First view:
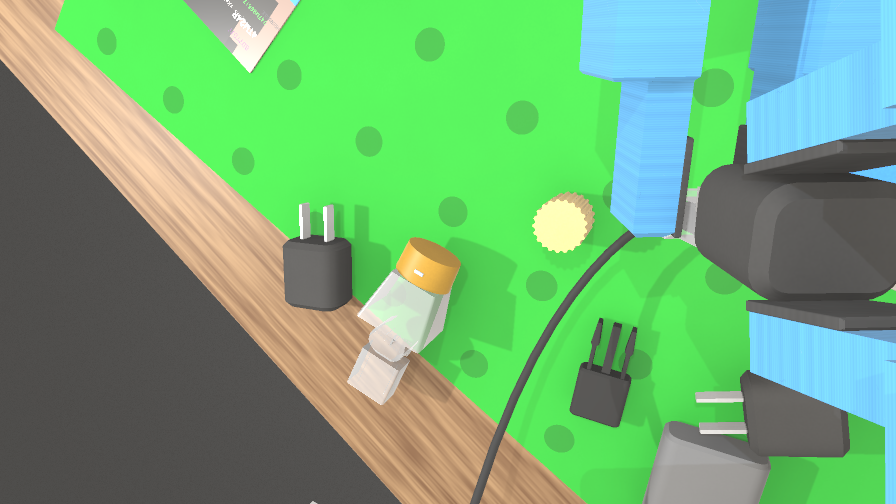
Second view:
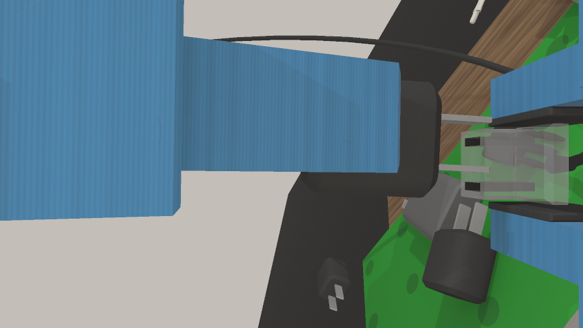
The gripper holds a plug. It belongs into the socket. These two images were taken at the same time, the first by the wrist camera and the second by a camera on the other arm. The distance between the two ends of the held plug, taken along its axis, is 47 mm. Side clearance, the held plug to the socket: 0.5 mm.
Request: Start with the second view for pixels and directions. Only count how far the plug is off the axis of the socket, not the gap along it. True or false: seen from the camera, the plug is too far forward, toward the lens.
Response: True
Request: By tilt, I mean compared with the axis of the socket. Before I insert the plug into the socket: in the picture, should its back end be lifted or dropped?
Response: Dropped
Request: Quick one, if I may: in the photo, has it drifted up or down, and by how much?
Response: Up, 5.1 mm
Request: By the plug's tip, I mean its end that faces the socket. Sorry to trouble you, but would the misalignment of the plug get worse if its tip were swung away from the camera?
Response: No
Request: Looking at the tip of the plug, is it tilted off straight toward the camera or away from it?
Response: Toward
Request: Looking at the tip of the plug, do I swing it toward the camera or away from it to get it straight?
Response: Away
